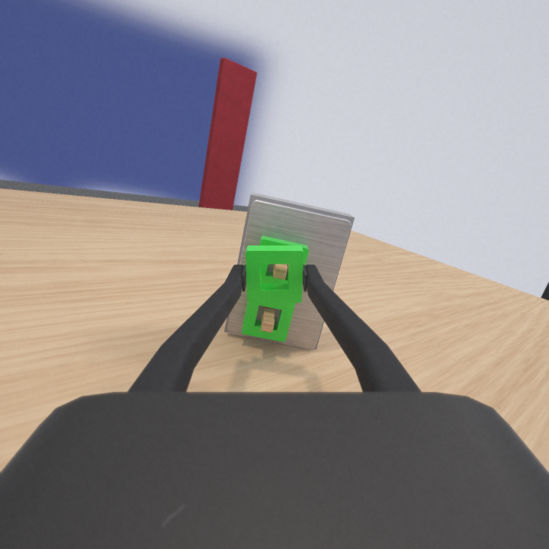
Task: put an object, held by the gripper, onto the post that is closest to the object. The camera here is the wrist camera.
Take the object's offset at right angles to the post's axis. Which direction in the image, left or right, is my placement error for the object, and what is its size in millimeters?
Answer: Left, 4 mm
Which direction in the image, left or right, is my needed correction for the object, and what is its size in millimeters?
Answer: Right, 4 mm
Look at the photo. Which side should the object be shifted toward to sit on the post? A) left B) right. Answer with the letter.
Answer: B
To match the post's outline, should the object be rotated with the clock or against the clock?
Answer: with
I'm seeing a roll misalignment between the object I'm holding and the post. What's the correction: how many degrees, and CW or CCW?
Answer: 12° CW
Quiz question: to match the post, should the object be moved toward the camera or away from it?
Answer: Away from it
